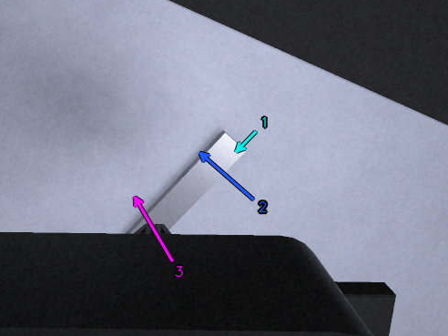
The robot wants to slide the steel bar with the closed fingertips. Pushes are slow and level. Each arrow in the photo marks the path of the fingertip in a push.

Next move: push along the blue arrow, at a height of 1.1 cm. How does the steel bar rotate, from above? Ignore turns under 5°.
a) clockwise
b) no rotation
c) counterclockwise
c
